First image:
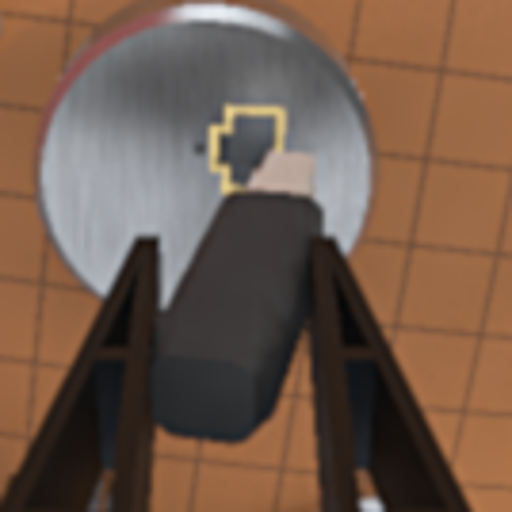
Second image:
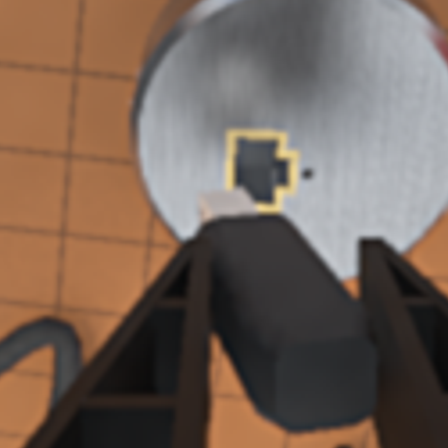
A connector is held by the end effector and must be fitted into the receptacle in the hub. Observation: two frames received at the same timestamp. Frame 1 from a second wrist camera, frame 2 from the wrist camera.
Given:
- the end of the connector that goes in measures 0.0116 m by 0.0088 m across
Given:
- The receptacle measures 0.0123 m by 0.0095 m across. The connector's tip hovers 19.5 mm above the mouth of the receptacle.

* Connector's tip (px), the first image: (292, 188)
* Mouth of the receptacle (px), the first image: (253, 150)
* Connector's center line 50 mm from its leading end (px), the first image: (212, 377)
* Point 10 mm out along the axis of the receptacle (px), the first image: (254, 168)
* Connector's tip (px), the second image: (221, 226)
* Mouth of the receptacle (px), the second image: (255, 171)
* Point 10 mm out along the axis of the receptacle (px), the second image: (255, 198)
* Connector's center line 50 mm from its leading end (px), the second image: (314, 368)
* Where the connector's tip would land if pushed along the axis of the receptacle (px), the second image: (222, 171)
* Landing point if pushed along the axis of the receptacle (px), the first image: (286, 150)
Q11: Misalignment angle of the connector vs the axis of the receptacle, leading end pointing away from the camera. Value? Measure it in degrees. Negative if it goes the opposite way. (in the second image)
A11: 8
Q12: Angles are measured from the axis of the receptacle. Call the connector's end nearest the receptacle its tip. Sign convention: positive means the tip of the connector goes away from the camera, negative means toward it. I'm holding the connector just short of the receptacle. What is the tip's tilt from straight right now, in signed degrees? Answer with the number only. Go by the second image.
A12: 8
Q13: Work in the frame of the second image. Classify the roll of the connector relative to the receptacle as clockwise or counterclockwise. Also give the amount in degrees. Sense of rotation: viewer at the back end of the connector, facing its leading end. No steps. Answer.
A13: Counterclockwise, 2°
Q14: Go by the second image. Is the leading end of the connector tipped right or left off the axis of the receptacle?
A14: Left
